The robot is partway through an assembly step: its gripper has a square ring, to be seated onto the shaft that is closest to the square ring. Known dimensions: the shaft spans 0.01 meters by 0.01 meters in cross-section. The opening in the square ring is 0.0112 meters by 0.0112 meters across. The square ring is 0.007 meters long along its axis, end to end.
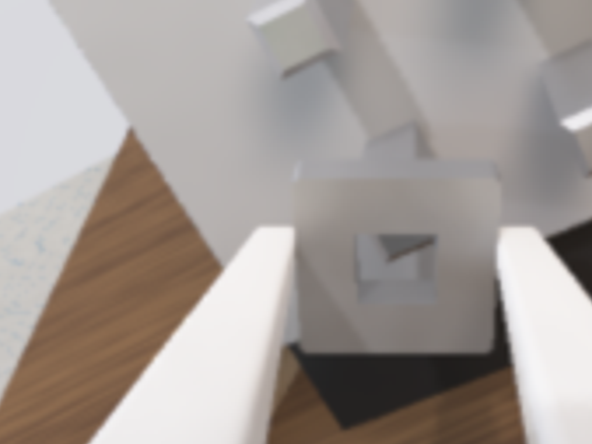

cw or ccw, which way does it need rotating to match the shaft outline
ccw

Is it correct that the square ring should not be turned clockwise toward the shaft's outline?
Yes

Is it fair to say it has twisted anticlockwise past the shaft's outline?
No
